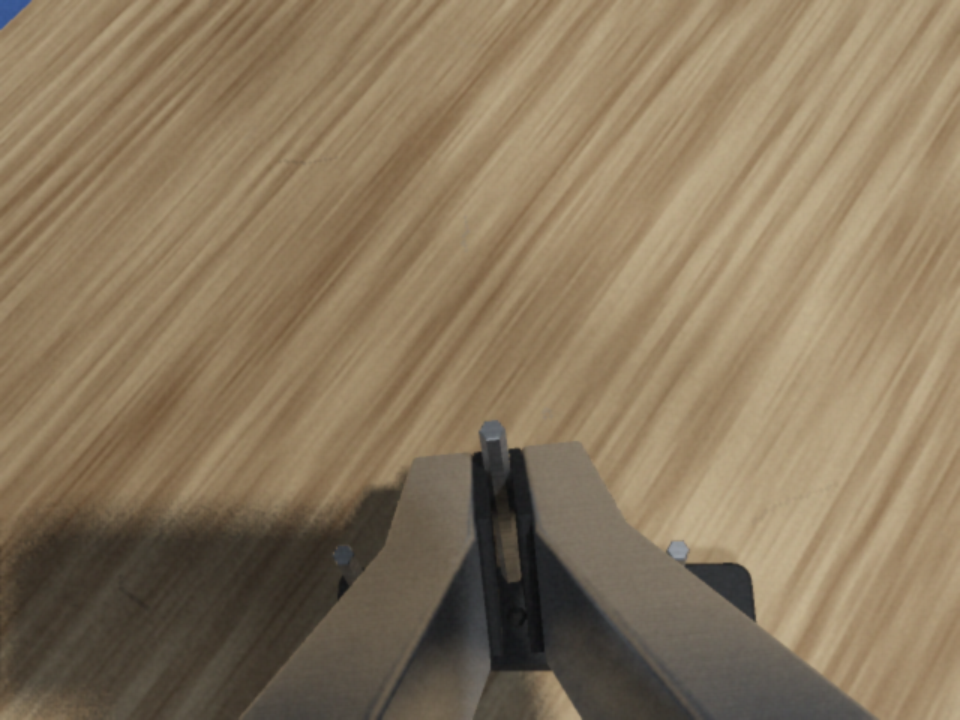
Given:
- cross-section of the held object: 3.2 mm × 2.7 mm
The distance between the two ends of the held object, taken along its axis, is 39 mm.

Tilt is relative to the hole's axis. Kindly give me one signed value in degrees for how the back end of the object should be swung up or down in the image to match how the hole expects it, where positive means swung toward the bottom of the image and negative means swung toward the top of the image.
+9°
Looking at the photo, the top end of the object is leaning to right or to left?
left
